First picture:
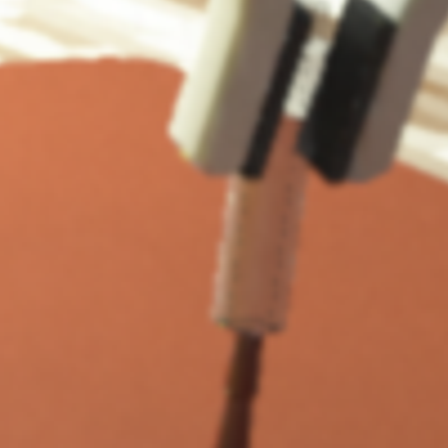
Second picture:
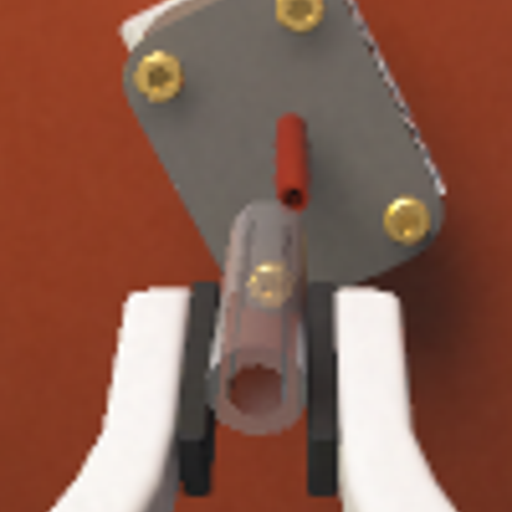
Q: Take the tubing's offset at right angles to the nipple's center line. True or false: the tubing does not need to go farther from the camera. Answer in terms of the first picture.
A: False
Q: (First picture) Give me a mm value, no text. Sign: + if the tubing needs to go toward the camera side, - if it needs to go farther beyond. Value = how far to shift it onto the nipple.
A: -4
